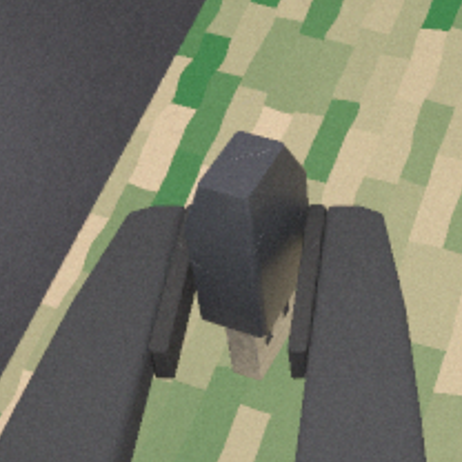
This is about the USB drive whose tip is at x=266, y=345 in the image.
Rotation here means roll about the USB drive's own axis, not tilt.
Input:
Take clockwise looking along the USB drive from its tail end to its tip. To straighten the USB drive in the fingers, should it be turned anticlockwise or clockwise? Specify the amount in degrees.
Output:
anticlockwise, 19.8°
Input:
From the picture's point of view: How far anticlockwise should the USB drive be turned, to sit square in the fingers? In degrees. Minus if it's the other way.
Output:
19.8
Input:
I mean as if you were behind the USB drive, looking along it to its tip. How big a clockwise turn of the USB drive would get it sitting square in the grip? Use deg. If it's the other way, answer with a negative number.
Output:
-19.8
